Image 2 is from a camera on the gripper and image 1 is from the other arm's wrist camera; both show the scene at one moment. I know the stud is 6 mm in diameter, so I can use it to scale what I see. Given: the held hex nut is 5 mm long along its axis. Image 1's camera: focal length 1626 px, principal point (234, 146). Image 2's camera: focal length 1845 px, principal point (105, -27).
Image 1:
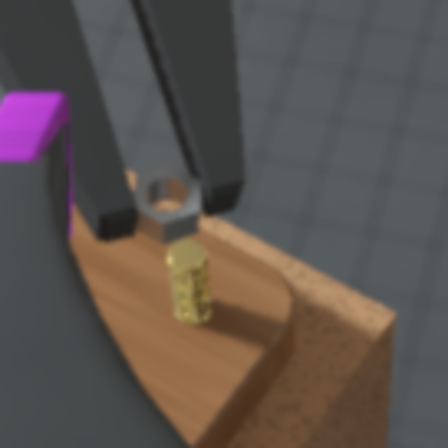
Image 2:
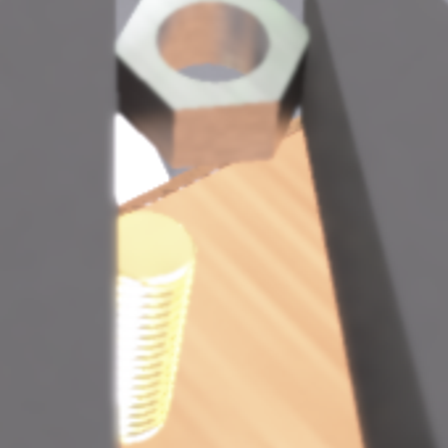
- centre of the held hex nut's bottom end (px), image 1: (167, 217)
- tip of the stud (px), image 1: (186, 253)
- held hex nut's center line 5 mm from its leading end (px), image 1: (166, 194)
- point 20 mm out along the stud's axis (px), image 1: (177, 175)
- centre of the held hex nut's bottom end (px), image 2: (209, 103)
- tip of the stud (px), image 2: (147, 244)
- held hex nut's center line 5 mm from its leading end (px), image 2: (212, 42)
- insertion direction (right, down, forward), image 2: [-0.09, 0.77, 0.63]
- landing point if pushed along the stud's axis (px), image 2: (185, 240)
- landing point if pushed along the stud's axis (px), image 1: (173, 261)
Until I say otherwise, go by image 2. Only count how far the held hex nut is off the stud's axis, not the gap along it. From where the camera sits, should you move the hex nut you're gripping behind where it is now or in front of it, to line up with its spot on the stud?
In front
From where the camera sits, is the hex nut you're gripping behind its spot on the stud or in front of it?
Behind
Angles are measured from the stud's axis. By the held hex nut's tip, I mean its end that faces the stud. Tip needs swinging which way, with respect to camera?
Toward the camera.
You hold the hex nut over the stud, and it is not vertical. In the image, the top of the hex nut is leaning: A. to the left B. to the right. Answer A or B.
A
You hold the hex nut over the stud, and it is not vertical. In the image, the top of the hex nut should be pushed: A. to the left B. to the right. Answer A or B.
B
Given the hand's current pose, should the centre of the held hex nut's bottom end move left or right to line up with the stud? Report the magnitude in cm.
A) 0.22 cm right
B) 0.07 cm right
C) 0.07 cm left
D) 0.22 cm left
D
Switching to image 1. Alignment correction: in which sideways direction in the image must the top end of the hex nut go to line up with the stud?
Left
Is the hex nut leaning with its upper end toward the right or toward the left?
Its upper end is leaning toward the right.
